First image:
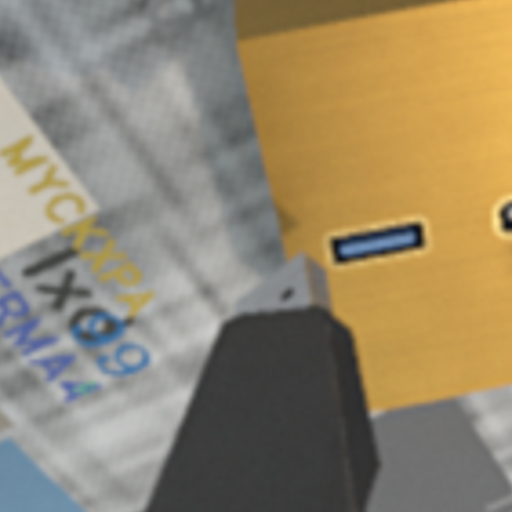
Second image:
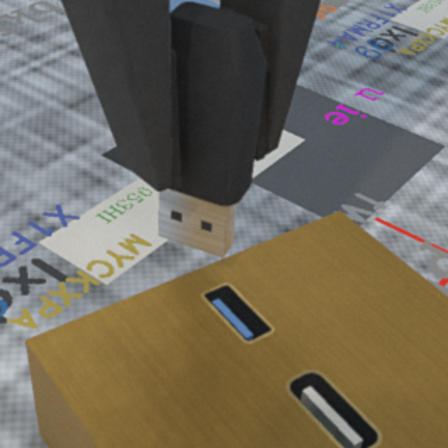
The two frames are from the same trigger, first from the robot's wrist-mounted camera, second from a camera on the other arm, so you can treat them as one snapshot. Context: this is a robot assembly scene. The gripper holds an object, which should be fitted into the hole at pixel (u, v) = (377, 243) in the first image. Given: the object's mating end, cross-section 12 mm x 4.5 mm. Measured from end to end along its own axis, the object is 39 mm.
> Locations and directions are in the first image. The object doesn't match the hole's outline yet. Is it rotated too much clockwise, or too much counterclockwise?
It's rotated too much counterclockwise.
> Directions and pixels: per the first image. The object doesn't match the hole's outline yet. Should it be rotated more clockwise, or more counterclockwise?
It should be rotated more clockwise.
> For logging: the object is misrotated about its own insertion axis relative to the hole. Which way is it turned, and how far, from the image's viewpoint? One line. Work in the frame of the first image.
counterclockwise 31 degrees
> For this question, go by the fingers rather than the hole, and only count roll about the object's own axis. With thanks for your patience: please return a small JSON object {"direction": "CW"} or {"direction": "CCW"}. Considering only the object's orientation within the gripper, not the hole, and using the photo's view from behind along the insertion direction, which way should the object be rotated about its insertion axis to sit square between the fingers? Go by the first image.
{"direction": "CW"}
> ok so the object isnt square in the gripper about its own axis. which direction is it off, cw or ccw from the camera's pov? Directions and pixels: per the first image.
ccw
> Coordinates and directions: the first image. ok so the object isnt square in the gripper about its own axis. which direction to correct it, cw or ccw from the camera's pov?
cw
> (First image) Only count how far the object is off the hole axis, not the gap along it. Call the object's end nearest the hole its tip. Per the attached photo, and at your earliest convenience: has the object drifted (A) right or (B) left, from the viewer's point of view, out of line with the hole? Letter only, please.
B
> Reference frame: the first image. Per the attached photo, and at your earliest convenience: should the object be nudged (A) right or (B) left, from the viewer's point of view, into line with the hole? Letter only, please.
A
